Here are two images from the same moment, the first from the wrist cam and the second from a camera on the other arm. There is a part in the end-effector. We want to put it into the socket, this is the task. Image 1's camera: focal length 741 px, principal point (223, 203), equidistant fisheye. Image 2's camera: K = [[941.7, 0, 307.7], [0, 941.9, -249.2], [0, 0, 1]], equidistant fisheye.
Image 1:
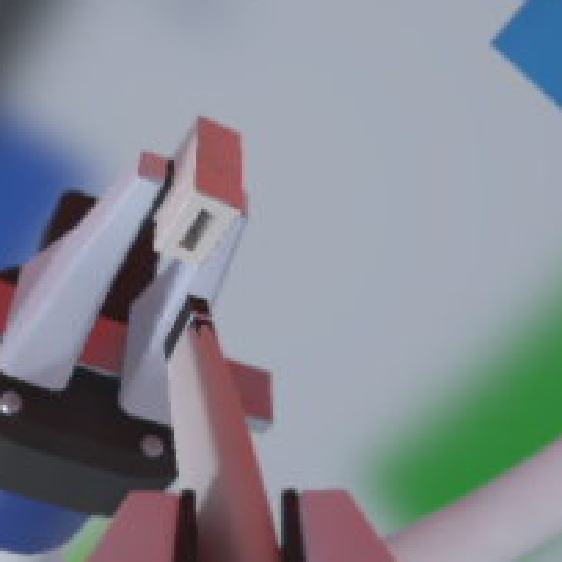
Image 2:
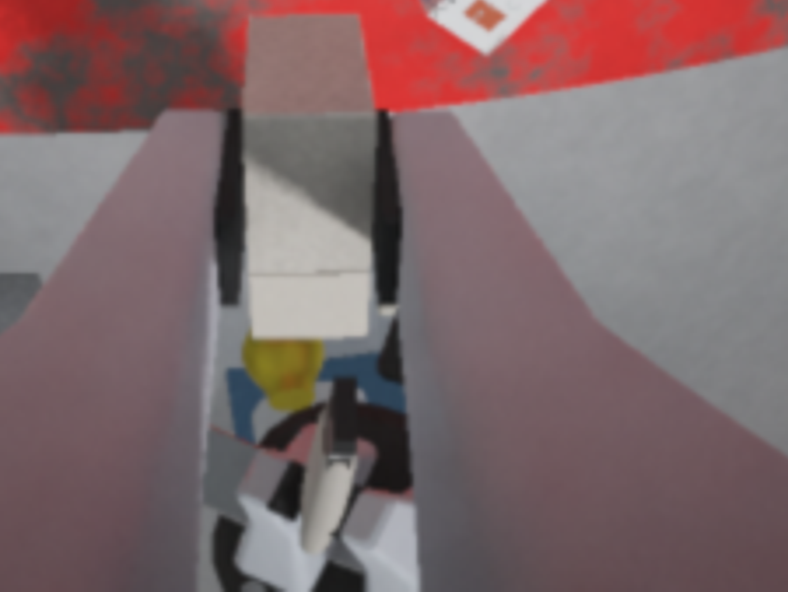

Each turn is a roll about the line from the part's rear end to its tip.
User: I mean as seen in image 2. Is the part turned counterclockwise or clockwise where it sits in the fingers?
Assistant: counterclockwise
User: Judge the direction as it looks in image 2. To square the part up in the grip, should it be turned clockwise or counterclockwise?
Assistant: clockwise
